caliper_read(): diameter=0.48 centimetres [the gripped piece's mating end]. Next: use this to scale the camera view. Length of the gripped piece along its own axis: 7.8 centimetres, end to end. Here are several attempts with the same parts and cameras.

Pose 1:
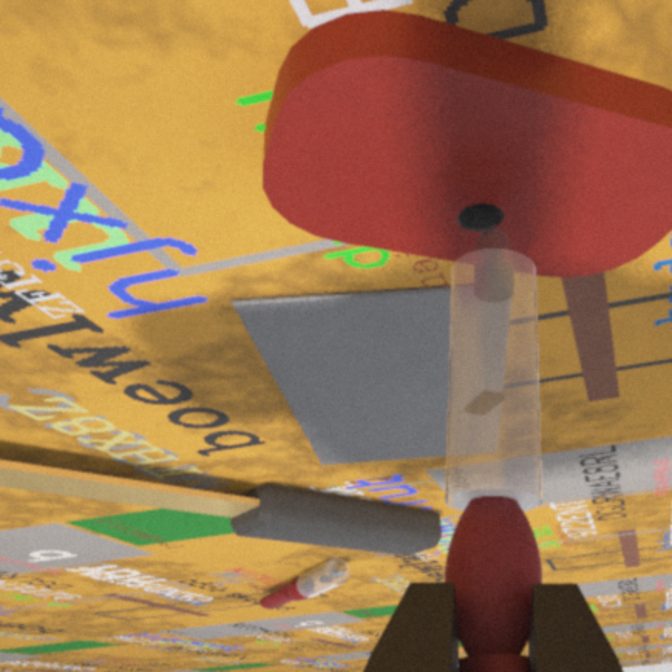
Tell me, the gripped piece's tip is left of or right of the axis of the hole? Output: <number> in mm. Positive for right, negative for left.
1.4

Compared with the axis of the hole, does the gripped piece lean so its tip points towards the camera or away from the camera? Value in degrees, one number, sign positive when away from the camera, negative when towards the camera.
0

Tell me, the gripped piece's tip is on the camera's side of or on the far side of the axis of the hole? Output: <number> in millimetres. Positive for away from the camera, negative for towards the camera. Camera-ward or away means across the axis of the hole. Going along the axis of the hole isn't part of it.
-0.1
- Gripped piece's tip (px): [493, 235]
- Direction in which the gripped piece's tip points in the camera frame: [0.01, -0.91, 0.42]

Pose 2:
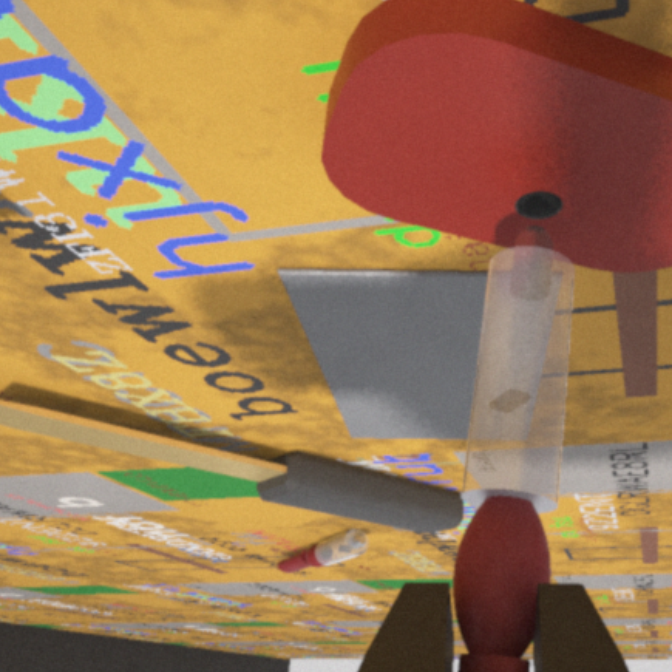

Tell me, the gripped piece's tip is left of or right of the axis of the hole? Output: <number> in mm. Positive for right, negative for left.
-0.5

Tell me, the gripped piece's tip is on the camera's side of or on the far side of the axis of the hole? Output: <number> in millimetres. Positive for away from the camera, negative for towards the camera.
1.3
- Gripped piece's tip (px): [535, 232]
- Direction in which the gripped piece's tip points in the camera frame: [0.11, -0.91, 0.40]

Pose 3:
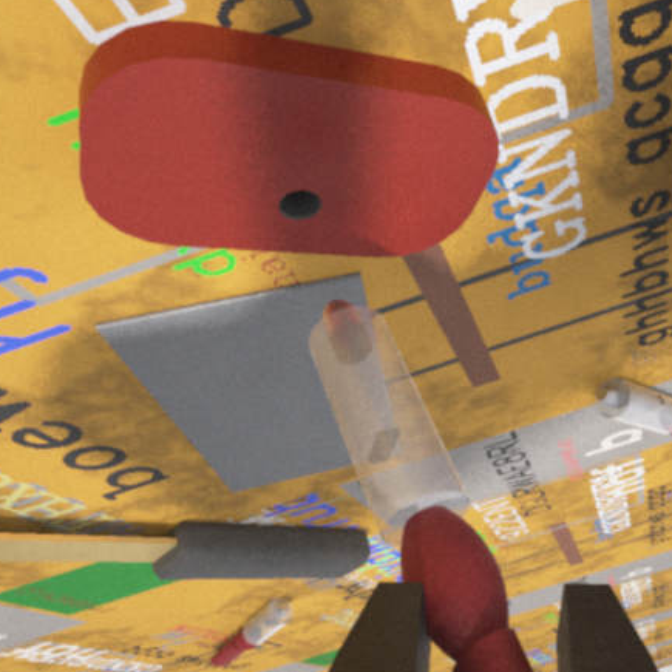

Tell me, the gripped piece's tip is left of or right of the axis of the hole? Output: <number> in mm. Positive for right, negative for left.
2.2

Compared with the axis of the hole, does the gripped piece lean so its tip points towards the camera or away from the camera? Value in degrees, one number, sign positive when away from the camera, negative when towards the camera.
10

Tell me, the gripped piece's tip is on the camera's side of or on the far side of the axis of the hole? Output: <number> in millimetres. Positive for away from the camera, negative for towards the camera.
3.4
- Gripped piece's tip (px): [335, 308]
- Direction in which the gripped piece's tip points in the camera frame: [-0.39, -0.72, 0.57]

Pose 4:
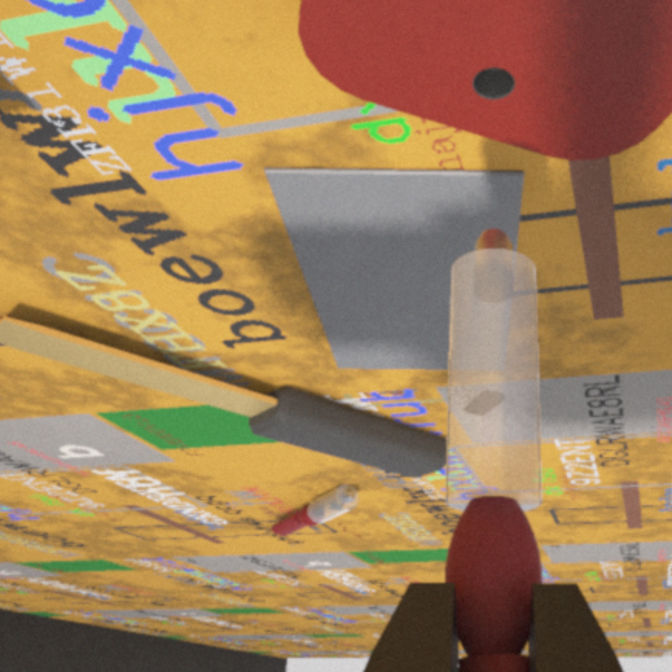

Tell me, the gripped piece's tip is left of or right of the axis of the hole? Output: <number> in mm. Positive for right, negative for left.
0.0

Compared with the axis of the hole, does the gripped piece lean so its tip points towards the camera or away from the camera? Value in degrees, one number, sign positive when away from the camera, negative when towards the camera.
0

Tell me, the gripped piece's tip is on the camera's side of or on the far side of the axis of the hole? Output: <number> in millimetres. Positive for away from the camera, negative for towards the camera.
0.0
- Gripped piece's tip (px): [493, 235]
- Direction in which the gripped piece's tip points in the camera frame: [0.01, -0.91, 0.42]

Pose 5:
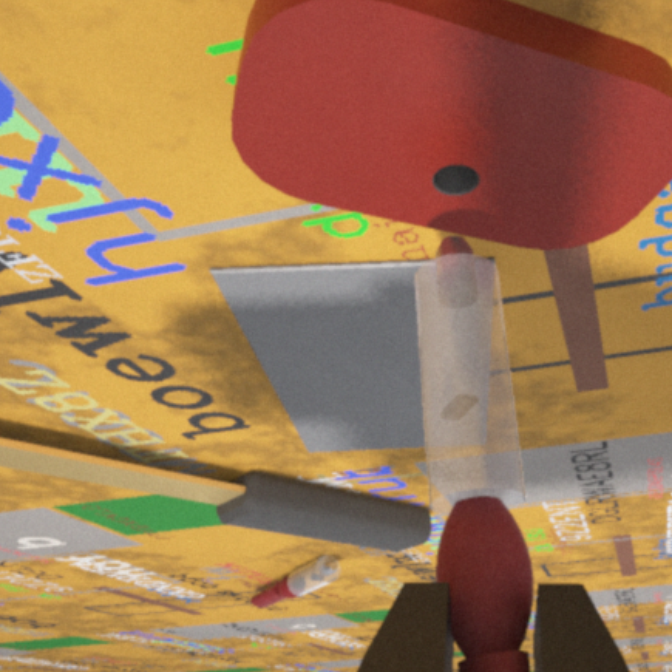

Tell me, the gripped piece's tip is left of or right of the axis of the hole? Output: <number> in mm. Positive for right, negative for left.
-0.7

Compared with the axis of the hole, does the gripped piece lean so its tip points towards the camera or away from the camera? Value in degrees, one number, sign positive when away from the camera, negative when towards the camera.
0

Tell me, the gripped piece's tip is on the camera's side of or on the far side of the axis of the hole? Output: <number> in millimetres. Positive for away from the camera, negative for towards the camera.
4.5
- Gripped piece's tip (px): [453, 242]
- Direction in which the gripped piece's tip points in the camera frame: [-0.09, -0.89, 0.44]

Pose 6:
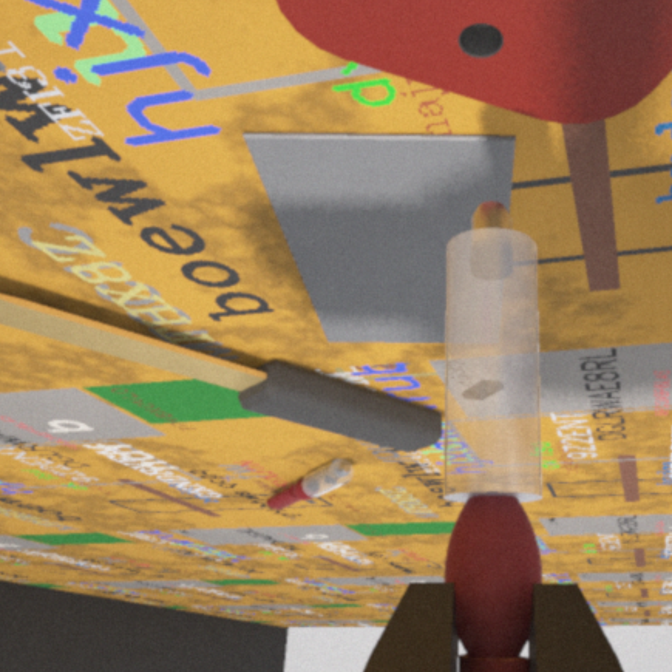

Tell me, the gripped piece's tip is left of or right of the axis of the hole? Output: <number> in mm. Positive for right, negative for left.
1.4

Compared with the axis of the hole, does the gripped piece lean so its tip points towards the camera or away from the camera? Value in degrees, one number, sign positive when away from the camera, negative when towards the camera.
-6

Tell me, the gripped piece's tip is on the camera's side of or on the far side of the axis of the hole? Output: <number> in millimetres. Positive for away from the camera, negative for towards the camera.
-0.1
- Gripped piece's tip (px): [491, 207]
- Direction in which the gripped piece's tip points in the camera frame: [0.00, -0.96, 0.29]

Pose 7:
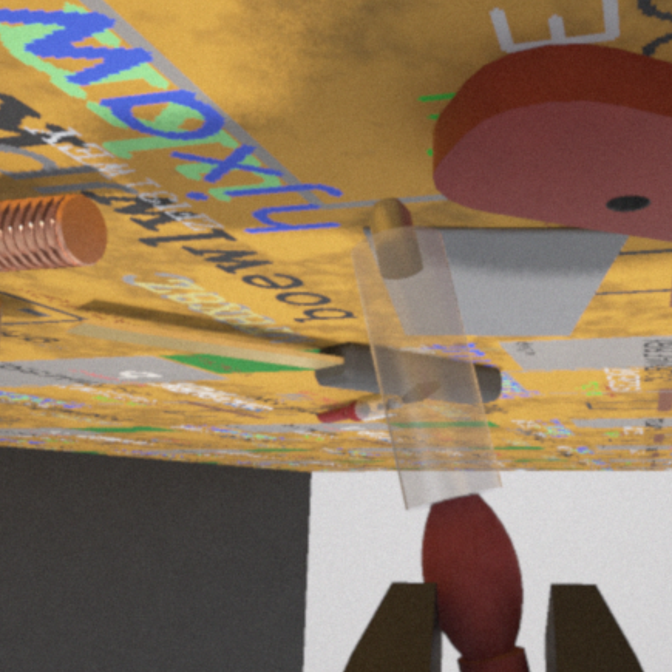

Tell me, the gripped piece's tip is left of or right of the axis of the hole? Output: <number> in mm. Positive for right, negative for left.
-29.4

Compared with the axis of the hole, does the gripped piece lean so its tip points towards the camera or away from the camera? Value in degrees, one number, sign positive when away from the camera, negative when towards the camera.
2

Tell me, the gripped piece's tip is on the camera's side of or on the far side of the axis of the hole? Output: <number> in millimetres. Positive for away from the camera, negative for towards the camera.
-16.0
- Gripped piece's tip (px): [387, 204]
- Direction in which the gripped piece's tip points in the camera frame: [-0.23, -0.95, 0.21]

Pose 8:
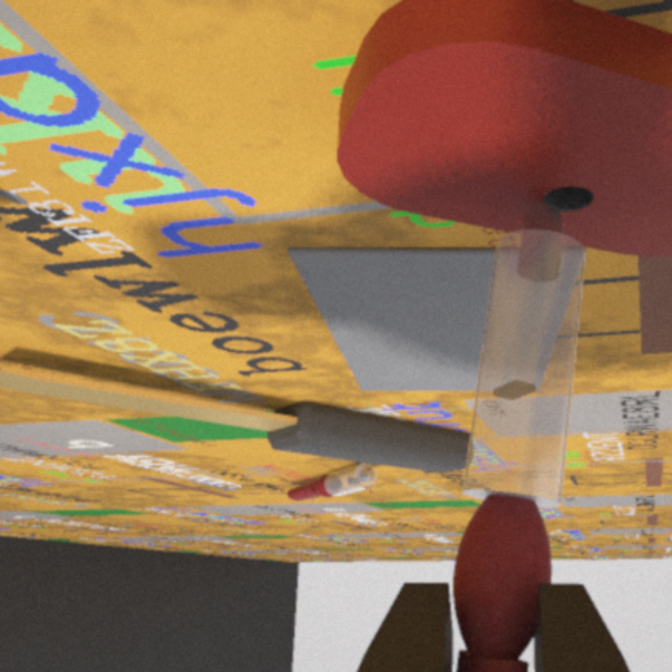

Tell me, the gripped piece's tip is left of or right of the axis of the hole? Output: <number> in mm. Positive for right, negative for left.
-2.7

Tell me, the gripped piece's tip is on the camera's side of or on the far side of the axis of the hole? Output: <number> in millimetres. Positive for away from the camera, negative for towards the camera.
0.6
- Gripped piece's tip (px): [545, 209]
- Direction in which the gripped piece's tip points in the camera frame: [0.13, -0.95, 0.28]
